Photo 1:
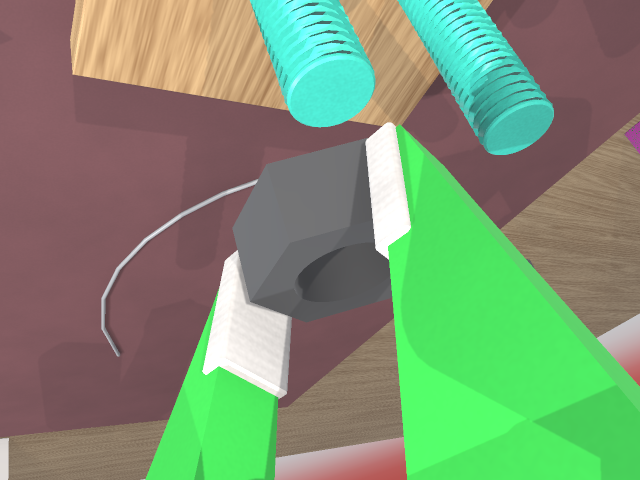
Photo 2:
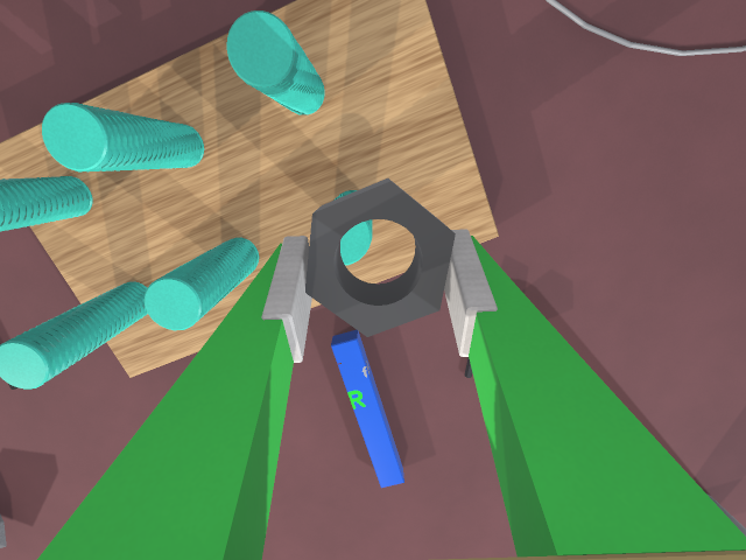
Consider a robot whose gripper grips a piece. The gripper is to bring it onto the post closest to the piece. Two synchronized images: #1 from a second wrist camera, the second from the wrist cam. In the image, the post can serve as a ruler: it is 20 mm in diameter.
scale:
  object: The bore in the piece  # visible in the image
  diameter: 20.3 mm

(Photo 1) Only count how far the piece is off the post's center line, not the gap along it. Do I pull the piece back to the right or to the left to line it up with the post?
right
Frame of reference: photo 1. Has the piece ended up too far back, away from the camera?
Yes
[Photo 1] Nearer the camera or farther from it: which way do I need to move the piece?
Nearer the camera.
